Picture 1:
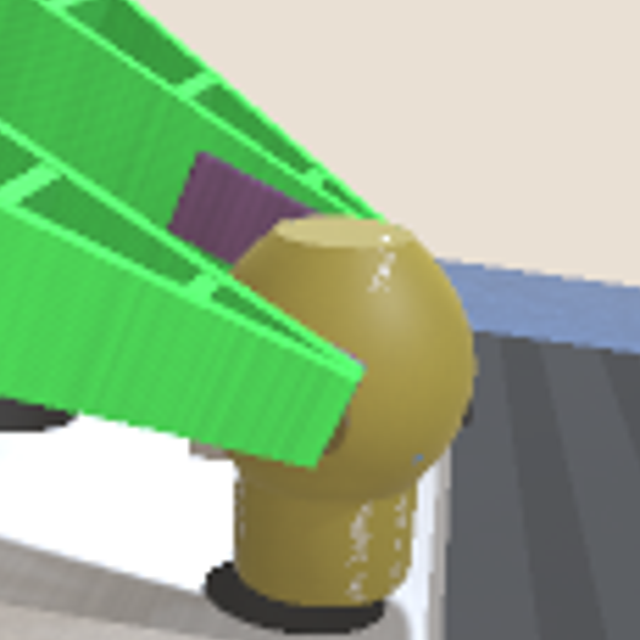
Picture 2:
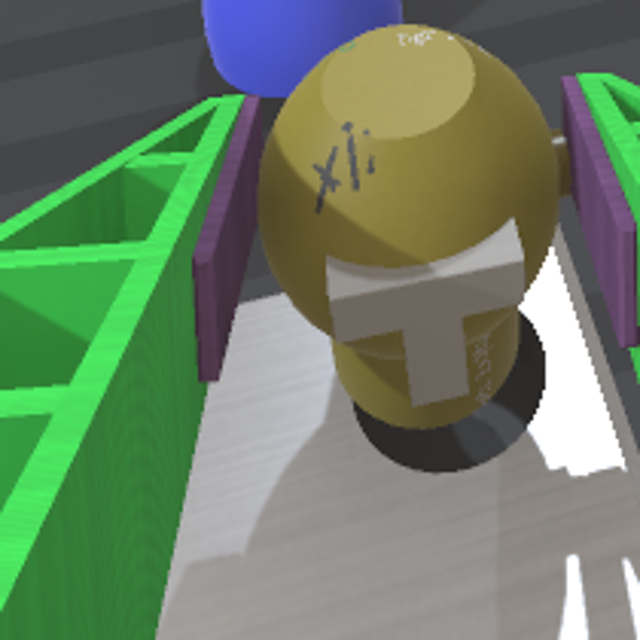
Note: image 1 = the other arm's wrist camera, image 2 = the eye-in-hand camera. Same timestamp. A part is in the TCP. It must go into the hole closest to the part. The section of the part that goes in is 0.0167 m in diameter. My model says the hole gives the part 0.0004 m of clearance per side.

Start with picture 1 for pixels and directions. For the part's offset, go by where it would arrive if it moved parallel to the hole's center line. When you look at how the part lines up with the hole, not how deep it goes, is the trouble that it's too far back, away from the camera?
Yes
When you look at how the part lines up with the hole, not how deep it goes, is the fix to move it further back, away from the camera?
No
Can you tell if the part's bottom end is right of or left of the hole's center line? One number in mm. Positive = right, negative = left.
+2.1
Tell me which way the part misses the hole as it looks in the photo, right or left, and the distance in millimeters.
Right, 2.1 millimeters
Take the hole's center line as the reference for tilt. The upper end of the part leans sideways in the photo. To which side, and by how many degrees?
Left, 4°
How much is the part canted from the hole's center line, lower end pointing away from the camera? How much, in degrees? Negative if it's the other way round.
+2
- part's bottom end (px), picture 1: (320, 569)
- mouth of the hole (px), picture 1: (293, 593)
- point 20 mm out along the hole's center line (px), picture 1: (322, 387)
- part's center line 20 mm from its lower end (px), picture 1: (334, 361)
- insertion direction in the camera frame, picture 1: [-0.11, 0.90, 0.43]
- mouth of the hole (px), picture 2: (449, 372)
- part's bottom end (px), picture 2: (426, 337)
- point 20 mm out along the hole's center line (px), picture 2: (421, 206)
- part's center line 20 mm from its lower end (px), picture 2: (409, 181)
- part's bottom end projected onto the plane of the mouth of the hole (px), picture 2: (430, 355)
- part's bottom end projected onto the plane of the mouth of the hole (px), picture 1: (317, 591)
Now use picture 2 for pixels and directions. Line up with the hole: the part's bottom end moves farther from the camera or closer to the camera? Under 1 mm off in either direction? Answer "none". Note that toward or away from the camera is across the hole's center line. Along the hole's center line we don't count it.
closer
